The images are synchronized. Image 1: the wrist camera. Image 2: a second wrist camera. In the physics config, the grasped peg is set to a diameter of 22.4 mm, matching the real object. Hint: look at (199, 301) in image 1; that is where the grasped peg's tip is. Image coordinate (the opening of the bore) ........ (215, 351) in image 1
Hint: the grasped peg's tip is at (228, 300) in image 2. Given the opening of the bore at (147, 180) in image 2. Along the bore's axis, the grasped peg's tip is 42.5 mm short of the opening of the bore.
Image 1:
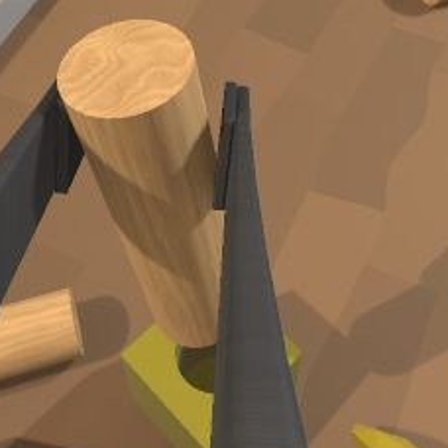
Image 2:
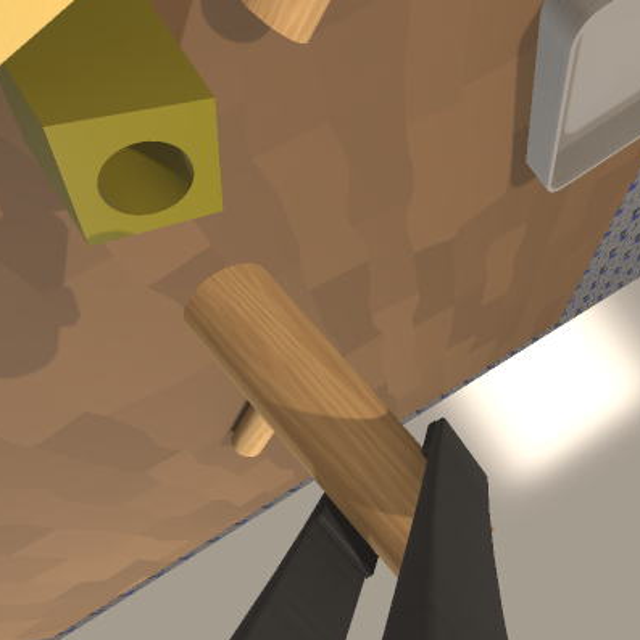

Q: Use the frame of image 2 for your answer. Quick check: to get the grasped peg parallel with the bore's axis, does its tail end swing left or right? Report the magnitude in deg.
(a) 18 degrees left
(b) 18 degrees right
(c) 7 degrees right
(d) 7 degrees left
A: d
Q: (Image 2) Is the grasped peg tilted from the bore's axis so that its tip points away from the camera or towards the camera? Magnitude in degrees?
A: Away, 1 degree
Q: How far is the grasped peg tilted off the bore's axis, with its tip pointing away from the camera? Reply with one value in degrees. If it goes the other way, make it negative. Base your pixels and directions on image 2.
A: 1
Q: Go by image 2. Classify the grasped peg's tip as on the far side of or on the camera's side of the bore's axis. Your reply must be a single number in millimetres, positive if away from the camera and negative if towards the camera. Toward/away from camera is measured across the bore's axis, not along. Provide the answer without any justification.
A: -6
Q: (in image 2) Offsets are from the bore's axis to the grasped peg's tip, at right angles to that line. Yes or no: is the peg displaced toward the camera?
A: Yes
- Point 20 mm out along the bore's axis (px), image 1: (214, 322)
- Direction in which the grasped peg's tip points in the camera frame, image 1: [0.12, 0.71, 0.70]
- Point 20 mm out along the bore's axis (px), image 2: (187, 241)
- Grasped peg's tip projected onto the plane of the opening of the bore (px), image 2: (140, 163)
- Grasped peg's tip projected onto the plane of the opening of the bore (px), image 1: (203, 367)
